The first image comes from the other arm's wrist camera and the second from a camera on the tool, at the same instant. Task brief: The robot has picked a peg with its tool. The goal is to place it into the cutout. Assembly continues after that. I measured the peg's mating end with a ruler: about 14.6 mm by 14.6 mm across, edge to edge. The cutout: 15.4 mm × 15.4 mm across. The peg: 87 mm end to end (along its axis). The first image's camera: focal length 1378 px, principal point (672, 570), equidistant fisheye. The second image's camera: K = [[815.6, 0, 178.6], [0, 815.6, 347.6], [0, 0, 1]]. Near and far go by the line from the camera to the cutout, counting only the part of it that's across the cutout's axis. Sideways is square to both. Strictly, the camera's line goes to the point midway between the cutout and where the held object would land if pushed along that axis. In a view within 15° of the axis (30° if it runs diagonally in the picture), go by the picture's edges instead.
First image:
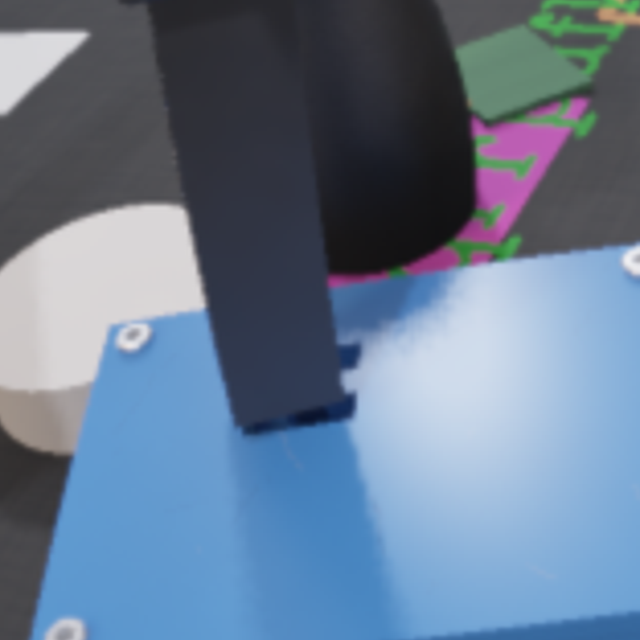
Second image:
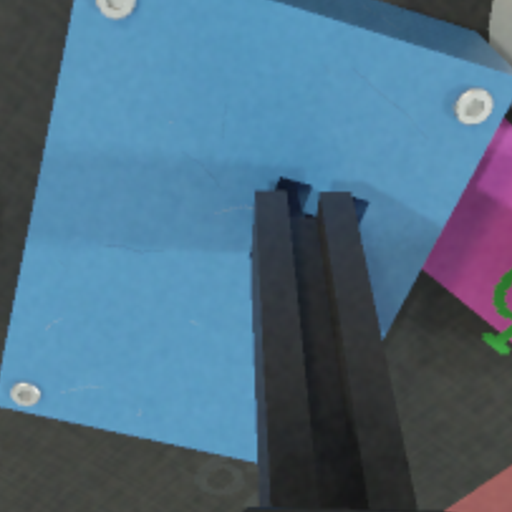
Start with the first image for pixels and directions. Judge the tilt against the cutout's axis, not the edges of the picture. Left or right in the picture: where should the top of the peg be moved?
Left
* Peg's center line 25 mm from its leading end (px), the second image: (310, 335)
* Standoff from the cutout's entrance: 4 mm
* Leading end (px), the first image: (279, 380)
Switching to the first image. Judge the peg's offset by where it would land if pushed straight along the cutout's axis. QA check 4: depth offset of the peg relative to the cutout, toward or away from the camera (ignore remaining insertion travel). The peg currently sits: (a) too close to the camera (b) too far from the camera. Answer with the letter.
a
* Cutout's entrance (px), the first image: (302, 388)
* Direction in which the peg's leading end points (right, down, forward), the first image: [-0.06, 0.65, 0.76]
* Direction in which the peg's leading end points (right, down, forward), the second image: [0.04, -0.68, 0.73]
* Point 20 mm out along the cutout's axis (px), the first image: (263, 270)
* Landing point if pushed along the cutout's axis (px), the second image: (295, 216)
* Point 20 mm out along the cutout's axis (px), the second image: (323, 296)
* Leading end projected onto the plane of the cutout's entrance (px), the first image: (287, 404)
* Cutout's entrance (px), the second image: (307, 230)
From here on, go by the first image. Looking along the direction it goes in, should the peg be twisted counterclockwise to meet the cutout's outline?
No.
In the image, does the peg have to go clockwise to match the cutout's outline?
Yes.
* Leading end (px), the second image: (298, 229)
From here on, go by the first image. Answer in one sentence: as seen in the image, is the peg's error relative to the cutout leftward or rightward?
Its error is leftward.
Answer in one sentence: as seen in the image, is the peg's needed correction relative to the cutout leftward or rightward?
Its needed correction is rightward.
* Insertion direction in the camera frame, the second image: [0.01, -0.60, 0.80]
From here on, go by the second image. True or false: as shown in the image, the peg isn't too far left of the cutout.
False
